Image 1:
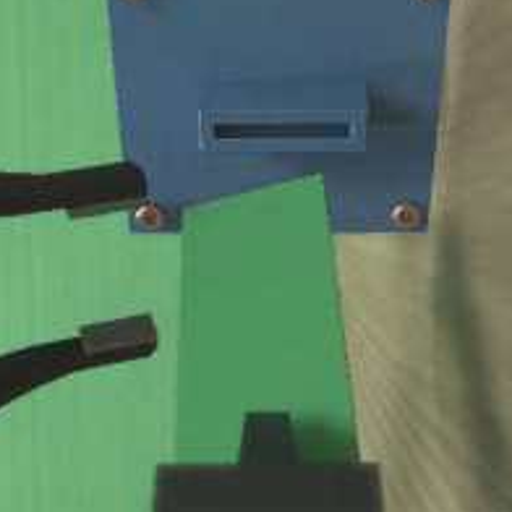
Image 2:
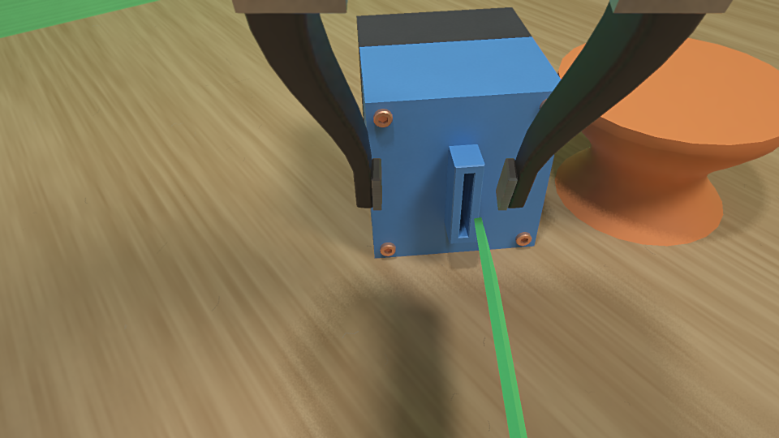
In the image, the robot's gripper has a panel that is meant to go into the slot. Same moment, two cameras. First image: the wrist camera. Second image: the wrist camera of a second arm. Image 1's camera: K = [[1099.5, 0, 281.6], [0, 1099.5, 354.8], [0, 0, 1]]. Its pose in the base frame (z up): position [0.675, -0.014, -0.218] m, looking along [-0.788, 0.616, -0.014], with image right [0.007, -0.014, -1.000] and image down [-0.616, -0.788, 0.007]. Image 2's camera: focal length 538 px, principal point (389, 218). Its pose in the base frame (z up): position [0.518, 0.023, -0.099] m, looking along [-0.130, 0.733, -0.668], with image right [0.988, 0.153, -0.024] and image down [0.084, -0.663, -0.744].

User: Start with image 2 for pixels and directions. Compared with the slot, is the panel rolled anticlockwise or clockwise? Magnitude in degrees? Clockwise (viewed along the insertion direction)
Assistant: 16 degrees anticlockwise
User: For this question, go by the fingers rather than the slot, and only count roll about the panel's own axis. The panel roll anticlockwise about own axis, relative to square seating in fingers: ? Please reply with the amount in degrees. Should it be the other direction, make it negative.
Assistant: 16
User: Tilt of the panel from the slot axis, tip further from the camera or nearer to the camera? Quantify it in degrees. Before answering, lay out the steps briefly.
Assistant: Tip at (485, 248)
50 mm back along its center line: (513, 402)
If it were straight, that would be at (531, 398)
The difference has a component of 0.7 px further from the camera
At about 2.08 px/mm, that's 0.7 / 2.08 = 0.3 mm
Its tail end leans asin(0.3 / 50) = 0° that way
Answer: 0 degrees
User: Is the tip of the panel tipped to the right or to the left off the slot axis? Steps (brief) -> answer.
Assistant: Tip at (485, 248)
50 mm back along its center line: (513, 402)
If it were straight, that would be at (531, 398)
The difference has a component of 19.1 px to the left
At about 4.26 px/mm, that's 19.1 / 4.26 = 4.5 mm
Its tail end leans asin(4.5 / 50) = 5° that way, so its tip points to the right
Answer: Right
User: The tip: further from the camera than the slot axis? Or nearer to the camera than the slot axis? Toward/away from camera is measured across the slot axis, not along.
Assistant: Nearer
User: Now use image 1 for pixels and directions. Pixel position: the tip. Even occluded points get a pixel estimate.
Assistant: (253, 195)
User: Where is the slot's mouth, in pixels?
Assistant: (283, 132)
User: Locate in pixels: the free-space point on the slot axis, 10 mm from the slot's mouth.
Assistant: (284, 154)
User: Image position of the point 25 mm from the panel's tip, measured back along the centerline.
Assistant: (257, 277)
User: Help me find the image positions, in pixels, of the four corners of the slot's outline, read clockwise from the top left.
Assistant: (214, 125), (352, 124), (351, 139), (215, 139)
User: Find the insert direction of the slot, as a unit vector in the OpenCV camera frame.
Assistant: [-0.01, -0.62, 0.78]
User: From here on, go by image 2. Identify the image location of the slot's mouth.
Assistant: (466, 207)
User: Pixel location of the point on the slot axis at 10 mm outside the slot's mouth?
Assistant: (471, 226)
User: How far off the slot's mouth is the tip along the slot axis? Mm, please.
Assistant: 27.1 mm
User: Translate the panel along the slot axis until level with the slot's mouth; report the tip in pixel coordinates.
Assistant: (468, 193)
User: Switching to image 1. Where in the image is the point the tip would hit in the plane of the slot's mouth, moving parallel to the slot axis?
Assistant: (253, 130)
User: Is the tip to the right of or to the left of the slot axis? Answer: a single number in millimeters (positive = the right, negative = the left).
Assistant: -6.3
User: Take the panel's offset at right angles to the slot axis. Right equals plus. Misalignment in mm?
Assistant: -6.3 mm
